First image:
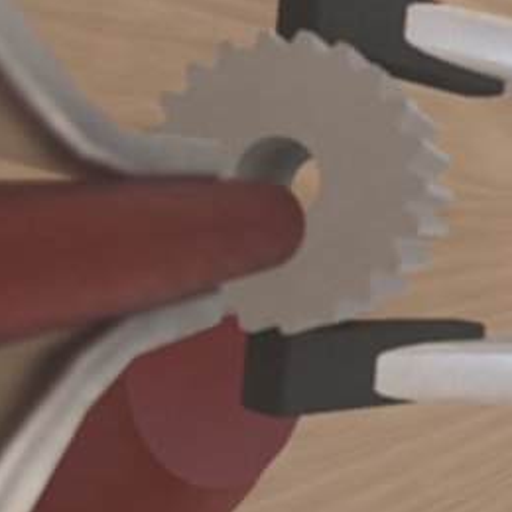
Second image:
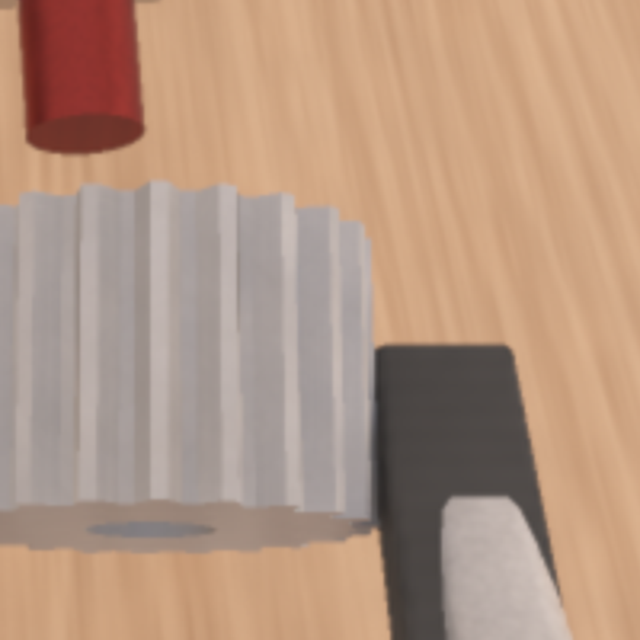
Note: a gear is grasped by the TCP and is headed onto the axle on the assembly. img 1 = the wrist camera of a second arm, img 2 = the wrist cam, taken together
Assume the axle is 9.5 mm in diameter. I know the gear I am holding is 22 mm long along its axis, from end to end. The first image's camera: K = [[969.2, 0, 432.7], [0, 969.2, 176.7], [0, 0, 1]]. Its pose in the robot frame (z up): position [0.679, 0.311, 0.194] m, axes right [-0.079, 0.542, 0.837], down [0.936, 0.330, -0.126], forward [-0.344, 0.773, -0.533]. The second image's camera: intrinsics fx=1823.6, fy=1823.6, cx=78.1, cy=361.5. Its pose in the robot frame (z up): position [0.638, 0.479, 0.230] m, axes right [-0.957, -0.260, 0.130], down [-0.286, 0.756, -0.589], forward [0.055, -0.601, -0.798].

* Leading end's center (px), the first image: (275, 179)
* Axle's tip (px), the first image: (261, 224)
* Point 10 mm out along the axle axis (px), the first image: (291, 220)
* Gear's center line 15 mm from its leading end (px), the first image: (312, 188)
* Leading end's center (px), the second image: (150, 248)
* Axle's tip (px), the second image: (85, 135)
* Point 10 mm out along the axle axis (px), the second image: (93, 257)
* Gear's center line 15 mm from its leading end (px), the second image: (150, 436)
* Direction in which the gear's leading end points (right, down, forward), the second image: [0.01, -0.98, 0.21]
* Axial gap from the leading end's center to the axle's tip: 9.1 mm
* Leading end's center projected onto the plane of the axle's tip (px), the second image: (141, 138)
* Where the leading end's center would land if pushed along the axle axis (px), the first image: (247, 180)

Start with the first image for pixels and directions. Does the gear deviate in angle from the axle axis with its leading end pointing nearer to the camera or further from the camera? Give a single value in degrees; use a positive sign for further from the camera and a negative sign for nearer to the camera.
-1

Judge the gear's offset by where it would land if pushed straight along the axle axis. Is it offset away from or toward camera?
Away

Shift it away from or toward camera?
Toward

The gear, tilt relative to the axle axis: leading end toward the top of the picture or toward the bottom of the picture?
Up

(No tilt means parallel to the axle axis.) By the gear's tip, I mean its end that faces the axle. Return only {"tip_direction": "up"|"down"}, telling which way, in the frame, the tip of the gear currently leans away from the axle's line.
{"tip_direction": "up"}

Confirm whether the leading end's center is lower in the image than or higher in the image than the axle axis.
Higher

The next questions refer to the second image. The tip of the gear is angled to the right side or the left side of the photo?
It is angled to the right side.

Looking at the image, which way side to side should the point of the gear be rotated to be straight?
Left
